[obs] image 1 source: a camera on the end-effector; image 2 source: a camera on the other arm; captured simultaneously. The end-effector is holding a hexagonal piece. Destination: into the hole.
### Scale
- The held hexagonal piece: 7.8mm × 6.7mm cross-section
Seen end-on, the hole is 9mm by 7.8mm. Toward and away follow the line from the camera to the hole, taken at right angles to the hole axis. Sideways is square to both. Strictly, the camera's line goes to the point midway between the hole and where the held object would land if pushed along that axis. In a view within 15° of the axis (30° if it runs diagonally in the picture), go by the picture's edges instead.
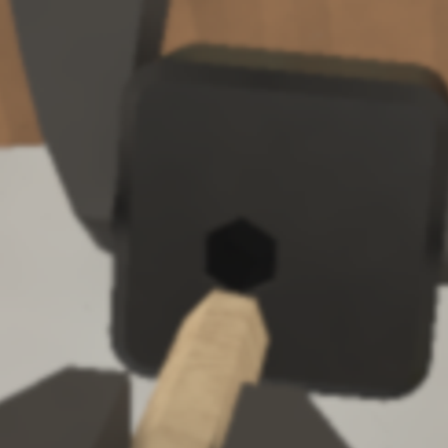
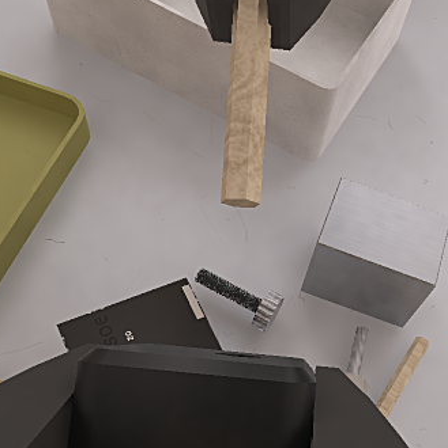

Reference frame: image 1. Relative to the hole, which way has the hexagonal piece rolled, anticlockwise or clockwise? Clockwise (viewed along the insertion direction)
anticlockwise

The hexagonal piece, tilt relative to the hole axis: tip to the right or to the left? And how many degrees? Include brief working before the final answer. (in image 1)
Tip at (226, 329)
30 mm back along its center line: (186, 443)
If it were straight, that would be at (168, 441)
The difference has a component of 16.9 px to the right
At about 13.62 px/mm, that's 16.9 / 13.62 = 1.2 mm
Its rear end leans asin(1.2 / 30) = 2° that way, so its tip points to the left
=> left, 2 deg
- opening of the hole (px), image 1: (239, 258)
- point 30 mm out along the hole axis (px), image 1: (196, 331)
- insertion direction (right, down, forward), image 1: [-0.01, -0.21, 0.98]
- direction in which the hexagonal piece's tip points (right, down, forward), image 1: [-0.05, -0.22, 0.97]
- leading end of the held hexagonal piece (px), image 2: (240, 203)
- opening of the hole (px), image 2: (238, 355)
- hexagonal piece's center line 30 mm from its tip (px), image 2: (250, 50)
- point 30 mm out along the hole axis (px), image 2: (255, 199)
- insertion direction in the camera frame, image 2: [-0.10, 0.99, -0.06]
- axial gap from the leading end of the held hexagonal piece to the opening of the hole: 28.8 mm
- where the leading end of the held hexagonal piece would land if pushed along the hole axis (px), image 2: (223, 354)
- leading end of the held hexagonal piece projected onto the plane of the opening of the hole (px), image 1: (263, 258)

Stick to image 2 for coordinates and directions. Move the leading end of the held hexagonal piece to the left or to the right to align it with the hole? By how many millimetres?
right, 2.7 mm

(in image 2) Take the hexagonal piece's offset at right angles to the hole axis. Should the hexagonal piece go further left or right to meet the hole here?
right
